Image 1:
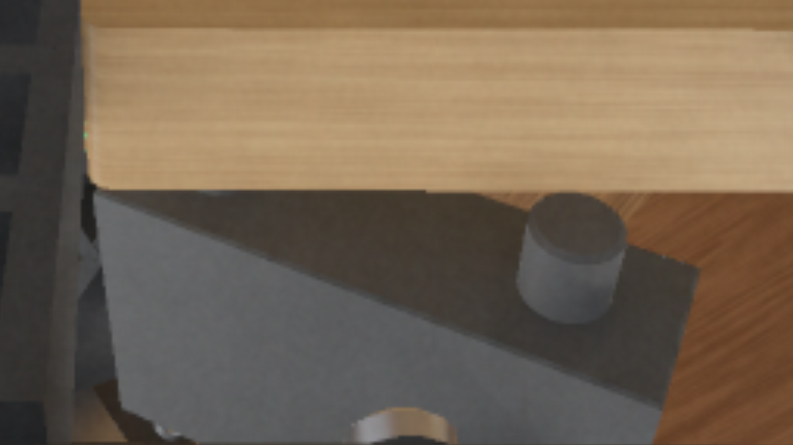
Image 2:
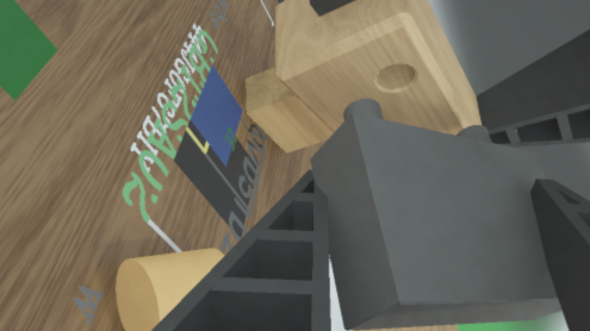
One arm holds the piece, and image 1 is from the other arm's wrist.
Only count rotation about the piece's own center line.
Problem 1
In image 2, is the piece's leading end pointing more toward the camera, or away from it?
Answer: away
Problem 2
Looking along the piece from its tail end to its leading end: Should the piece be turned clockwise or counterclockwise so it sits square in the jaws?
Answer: counterclockwise
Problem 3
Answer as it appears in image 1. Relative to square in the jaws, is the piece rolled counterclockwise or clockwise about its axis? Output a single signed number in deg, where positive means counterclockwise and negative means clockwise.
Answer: +28
